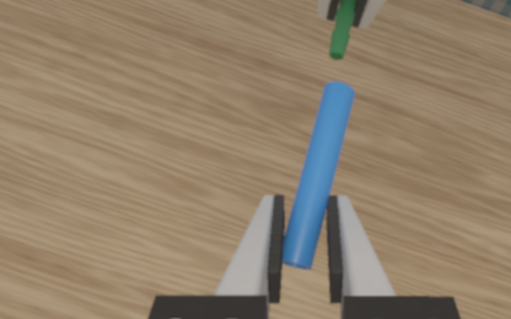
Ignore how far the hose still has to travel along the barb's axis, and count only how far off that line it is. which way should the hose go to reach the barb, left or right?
left
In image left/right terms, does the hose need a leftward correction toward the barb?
Yes
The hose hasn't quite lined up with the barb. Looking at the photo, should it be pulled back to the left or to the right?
It should be pulled back to the left.
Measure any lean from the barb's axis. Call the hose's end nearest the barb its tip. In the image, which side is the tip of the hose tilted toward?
Right
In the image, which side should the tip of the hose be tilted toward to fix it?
Left
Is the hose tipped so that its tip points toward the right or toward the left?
Its tip points toward the right.
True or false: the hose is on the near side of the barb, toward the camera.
True
